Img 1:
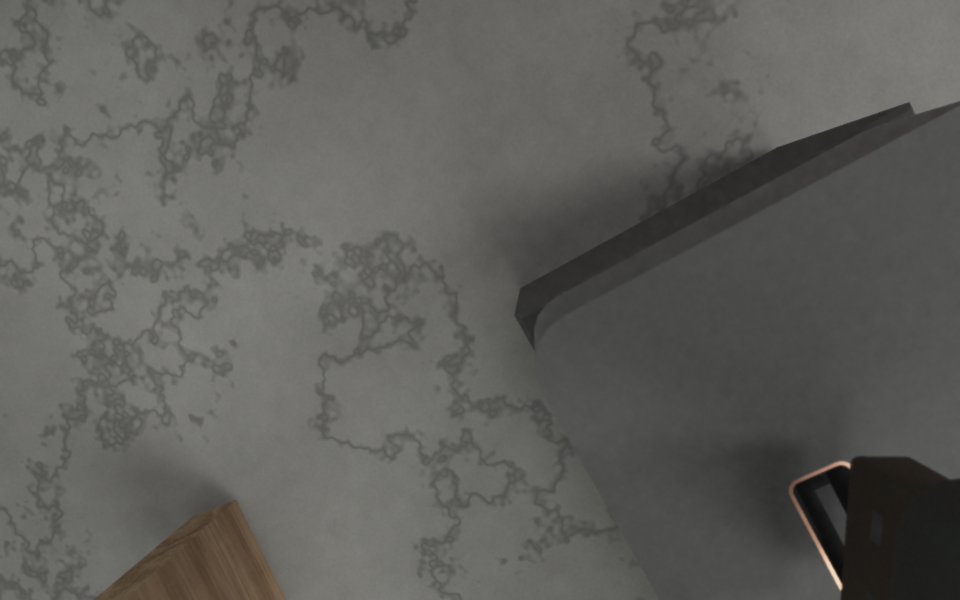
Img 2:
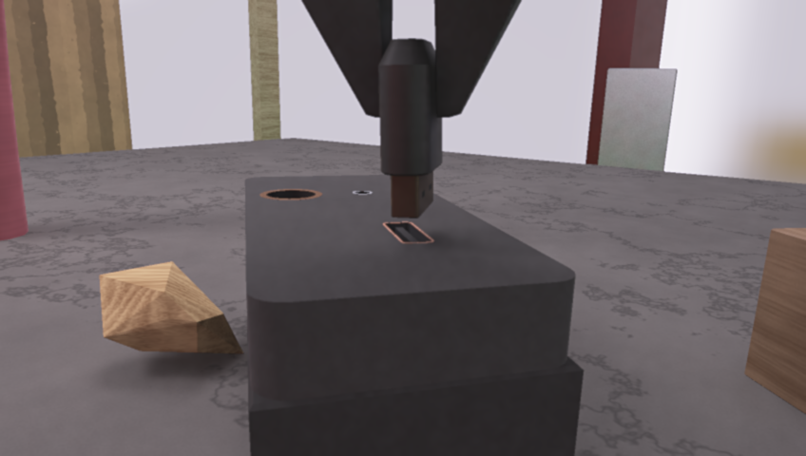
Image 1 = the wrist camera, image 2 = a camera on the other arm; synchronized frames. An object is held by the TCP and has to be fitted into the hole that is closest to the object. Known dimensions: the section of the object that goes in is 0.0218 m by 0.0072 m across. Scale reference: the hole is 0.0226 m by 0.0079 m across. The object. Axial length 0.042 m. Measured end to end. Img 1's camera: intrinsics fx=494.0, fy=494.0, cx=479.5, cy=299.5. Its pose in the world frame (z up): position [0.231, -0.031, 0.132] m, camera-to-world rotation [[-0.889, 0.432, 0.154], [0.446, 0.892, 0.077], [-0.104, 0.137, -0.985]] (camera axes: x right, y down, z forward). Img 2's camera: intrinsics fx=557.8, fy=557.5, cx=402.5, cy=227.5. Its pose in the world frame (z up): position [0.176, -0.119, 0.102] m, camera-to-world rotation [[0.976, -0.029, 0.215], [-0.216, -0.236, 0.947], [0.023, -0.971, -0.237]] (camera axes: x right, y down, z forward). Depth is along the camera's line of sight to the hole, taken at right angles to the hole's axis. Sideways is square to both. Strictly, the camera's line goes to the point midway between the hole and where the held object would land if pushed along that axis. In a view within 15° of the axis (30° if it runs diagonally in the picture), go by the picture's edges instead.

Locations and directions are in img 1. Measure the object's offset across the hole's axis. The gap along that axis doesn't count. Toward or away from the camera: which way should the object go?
Away from the camera

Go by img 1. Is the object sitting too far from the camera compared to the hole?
No

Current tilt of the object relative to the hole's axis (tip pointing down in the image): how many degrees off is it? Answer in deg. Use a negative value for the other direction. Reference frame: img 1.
2

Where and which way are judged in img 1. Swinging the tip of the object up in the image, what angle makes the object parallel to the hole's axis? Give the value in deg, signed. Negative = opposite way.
2

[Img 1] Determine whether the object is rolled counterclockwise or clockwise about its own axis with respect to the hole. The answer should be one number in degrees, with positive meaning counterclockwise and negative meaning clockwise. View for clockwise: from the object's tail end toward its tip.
-28
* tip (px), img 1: (874, 542)
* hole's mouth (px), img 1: (854, 543)
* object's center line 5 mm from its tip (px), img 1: (907, 569)
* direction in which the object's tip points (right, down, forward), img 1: [0.07, -0.12, 0.99]
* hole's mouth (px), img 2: (407, 232)
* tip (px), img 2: (413, 208)
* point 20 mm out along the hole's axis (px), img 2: (408, 159)
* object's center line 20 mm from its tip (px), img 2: (412, 132)
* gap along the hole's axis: 7.8 mm
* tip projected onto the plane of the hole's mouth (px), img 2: (412, 237)
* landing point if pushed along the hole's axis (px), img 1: (835, 506)
